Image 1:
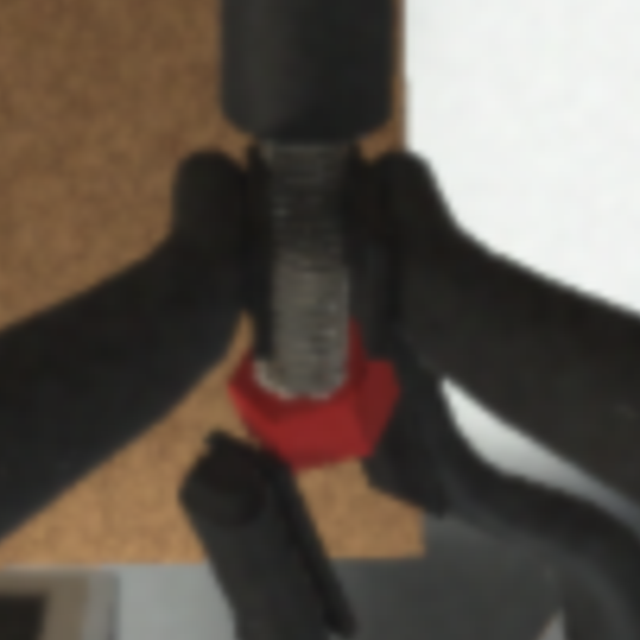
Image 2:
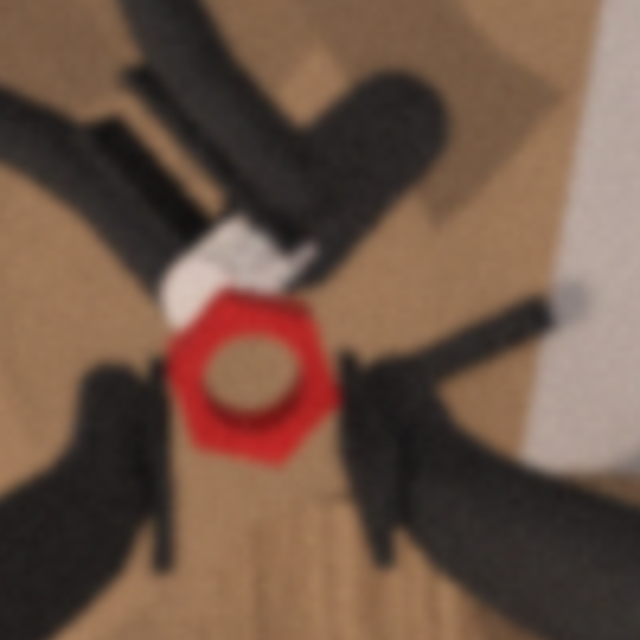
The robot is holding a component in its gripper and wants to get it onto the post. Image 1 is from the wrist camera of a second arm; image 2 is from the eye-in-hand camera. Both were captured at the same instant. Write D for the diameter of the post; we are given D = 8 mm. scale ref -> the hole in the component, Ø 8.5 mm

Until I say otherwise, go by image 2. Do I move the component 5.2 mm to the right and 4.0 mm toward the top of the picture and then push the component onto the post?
Not yet. That move goes the wrong way. Tilt the component's rear end 21° to the left and 5° toward the bottom of the picture, pivoting on its leading end. Move the component 5.2 mm to the left and 4.0 mm toward the top of the picture. Then push it straight on.
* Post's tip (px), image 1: [301, 374]
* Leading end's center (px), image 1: [301, 360]
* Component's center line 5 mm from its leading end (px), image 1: [317, 399]
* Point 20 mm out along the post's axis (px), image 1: [298, 571]
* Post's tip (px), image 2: [202, 302]
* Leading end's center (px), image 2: [248, 361]
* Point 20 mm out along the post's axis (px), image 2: [115, 382]
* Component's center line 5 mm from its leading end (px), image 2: [252, 378]
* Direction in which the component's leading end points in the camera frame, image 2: [-0.01, -0.16, 0.99]
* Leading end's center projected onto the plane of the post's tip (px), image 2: [257, 352]
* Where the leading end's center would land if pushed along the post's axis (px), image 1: [302, 336]
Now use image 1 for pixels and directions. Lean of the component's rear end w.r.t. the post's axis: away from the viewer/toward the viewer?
Away
